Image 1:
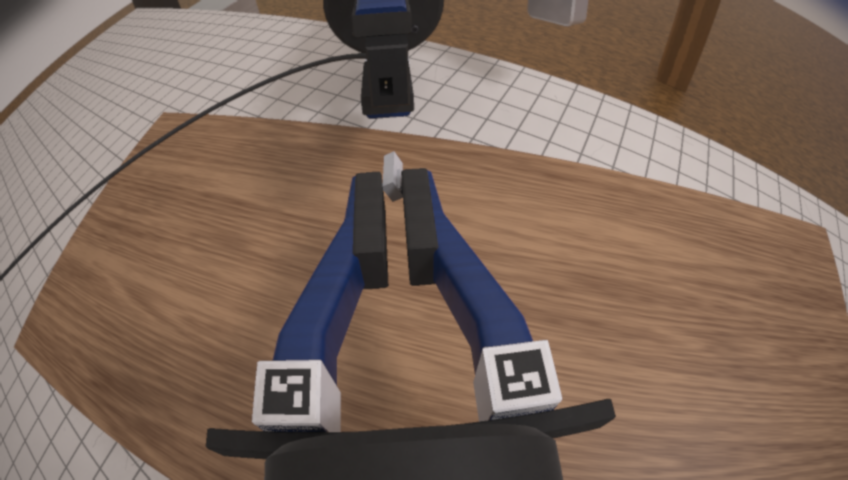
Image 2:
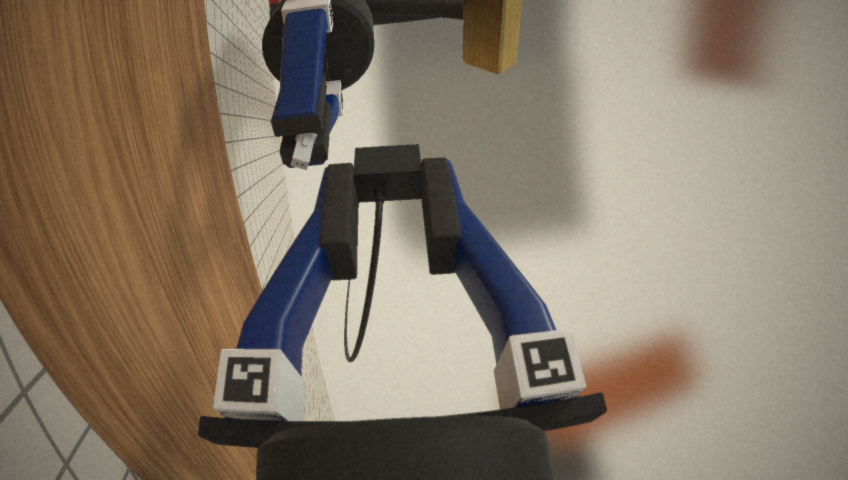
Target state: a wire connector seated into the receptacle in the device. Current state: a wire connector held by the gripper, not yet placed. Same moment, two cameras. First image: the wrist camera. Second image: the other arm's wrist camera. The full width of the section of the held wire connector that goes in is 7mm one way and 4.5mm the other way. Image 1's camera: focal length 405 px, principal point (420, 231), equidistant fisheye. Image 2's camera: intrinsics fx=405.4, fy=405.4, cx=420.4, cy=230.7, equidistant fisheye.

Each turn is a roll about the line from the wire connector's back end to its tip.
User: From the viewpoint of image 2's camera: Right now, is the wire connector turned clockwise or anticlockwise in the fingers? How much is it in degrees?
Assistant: 26 degrees clockwise

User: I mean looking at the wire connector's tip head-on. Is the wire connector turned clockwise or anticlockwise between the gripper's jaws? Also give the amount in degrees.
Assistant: 26 degrees clockwise

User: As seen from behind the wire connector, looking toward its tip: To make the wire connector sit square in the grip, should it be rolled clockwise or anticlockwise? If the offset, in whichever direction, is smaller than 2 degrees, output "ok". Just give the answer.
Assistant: Clockwise
